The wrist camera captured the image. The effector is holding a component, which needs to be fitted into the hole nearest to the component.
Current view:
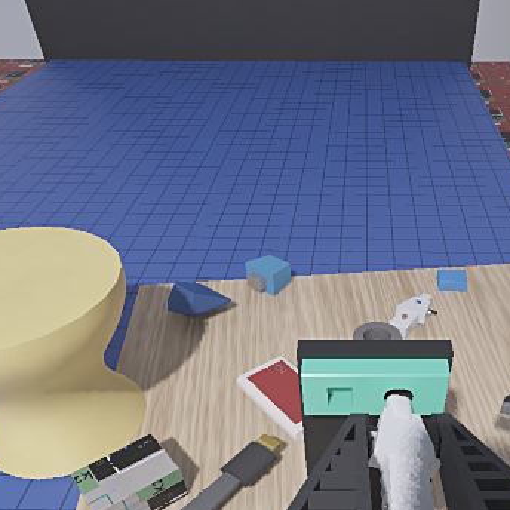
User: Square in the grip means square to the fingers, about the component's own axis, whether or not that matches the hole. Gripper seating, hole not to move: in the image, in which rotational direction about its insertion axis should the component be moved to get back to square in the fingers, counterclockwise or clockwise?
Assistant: Counterclockwise
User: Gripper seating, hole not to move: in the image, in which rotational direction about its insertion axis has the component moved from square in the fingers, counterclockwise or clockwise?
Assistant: Clockwise
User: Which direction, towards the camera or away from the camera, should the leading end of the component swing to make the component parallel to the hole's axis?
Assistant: away
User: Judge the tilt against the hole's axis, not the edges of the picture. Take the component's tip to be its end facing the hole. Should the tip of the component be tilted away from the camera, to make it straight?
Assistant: Yes
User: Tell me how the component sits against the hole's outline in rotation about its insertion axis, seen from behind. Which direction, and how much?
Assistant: Clockwise, 18 degrees
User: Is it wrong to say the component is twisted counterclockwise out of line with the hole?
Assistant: Yes
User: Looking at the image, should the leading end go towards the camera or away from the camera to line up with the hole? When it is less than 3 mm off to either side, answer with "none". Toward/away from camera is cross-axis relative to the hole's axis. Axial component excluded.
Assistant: none
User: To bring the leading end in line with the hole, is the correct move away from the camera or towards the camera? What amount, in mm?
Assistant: towards, 1.8 mm
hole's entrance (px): x=398, y=397
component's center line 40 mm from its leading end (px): x=406, y=494
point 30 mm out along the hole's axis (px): x=404, y=461
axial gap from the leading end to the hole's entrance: 0.3 mm
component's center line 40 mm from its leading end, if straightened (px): x=406, y=491
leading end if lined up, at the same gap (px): x=398, y=397
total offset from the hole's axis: 1.9 mm
